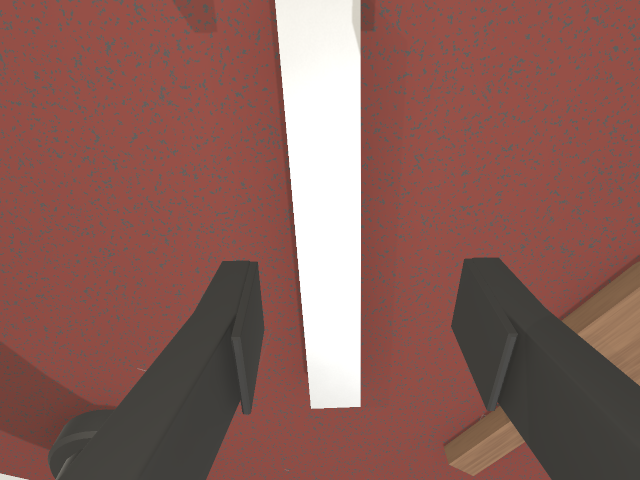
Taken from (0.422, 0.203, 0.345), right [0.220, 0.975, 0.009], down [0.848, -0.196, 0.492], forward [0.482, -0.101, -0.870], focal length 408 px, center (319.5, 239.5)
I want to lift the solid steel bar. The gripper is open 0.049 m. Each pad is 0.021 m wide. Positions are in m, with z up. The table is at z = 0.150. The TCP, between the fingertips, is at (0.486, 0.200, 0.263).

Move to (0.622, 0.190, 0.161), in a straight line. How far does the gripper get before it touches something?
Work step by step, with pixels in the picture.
Path of the gripper's tip: (359, 294) to (366, 368)
Height above the table: 0.113 m to 0.011 m
After 0.151 m, a finger hits the solid steel bar at (322, 377).
Answer: About 0.151 m
